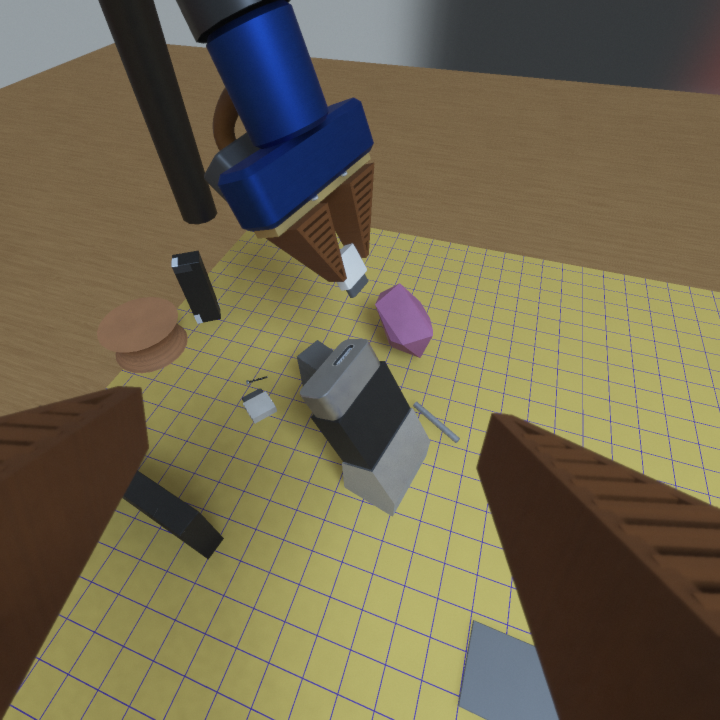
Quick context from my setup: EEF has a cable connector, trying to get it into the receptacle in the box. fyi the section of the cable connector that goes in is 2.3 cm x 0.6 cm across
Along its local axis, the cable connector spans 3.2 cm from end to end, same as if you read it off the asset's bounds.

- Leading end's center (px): [359, 289]
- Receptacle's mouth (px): [343, 354]
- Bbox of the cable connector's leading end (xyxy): [350, 280, 368, 298]
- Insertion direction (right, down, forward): [0.44, 0.75, 0.50]
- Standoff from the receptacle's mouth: 29 mm
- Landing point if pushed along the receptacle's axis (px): [375, 319]
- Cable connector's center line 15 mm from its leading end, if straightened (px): [351, 272]
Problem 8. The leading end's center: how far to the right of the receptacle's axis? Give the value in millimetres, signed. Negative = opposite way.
35
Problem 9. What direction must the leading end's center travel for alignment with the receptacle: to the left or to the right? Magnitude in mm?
Left, 35 mm
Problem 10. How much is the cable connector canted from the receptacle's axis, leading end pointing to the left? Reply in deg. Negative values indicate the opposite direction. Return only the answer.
-2
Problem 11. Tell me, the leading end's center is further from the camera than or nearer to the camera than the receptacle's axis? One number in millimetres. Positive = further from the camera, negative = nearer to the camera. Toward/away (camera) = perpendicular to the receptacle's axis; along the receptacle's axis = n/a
27
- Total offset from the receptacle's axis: 44 mm
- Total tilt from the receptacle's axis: 2°
